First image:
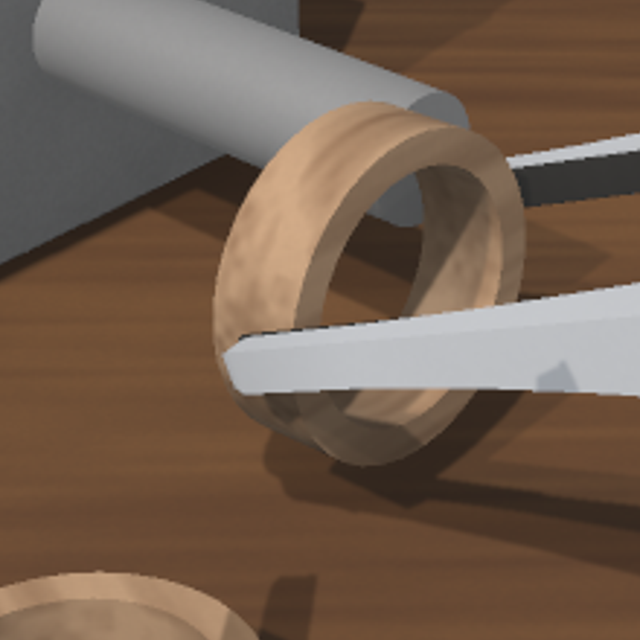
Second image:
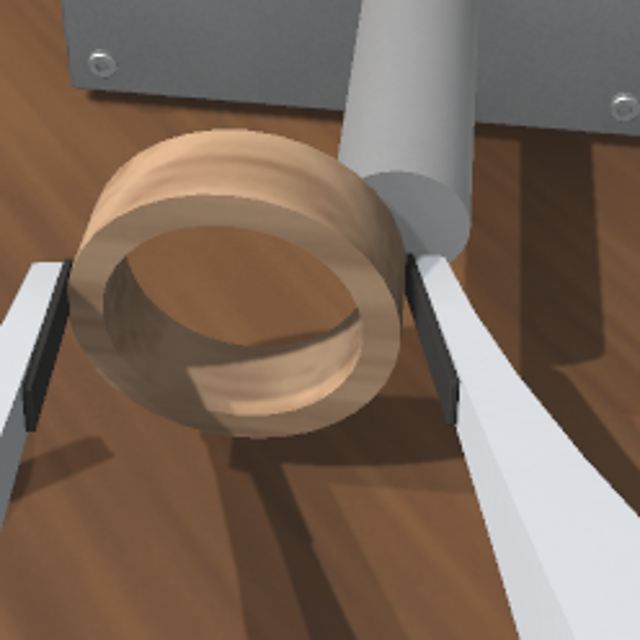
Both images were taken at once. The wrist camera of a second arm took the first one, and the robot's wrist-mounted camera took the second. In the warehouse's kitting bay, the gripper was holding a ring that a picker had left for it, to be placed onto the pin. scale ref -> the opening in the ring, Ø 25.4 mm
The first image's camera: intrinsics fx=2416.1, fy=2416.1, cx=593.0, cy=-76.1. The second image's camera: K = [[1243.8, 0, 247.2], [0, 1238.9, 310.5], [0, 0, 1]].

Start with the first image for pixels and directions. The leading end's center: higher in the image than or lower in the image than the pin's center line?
Lower
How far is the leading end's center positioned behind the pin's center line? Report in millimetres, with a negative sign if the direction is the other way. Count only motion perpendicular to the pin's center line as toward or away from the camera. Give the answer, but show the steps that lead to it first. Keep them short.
The first image: leading end at [335, 265], pin at [423, 159]
The second image: leading end at [246, 258], pin at [398, 226]
Let g be the gap along the axis, d the offset away from the first image's camera, and s the offset downward in the first image
s ≈ 12.7 mm
In the first image it looks -4.0 mm out along the axis: 0.81 g + 0.59 d - 0.02 s = -4.0
In the second image it looks -15.0 mm across the axis (right is positive): 0.79 d - 0.61 s = -15.0
Solving: g = 2.1 mm, d = -9.2 mm
Final answer: -9.2
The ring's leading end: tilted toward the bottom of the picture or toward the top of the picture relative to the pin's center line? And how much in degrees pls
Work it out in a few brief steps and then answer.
Leading end at [335, 265]
10 mm back along its center line: [413, 296]
If it were straight, that would be at [413, 300]
The difference has a component of 3.8 px toward the top of the picture
At about 10.91 px/mm, that's 3.8 / 10.91 = 0.3 mm
Its tail end leans asin(0.3 / 10) = 2° that way, so its leading end points toward the bottom of the picture
Final answer: Down, 2°
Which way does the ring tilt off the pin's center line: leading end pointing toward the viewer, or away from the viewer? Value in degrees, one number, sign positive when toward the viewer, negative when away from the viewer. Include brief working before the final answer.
Leading end at [335, 265]
10 mm back along its center line: [413, 296]
If it were straight, that would be at [413, 300]
The difference has a component of 1.5 px toward the viewer
At about 6.19 px/mm, that's 1.5 / 6.19 = 0.2 mm
Its tail end leans asin(0.2 / 10) = 1° that way, so its leading end points away from the viewer
Final answer: -1
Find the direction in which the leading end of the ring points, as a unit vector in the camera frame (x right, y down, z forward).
[-0.79, -0.20, 0.58]
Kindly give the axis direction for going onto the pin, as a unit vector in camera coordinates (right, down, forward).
[-0.79, -0.24, 0.56]
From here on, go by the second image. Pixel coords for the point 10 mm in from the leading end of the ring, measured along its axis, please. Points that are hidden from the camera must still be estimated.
[231, 326]
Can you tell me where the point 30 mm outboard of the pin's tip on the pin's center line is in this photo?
[375, 466]
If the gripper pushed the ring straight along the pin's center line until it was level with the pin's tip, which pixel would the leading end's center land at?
[249, 245]
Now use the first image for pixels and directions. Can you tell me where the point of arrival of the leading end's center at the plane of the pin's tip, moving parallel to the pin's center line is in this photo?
[320, 258]
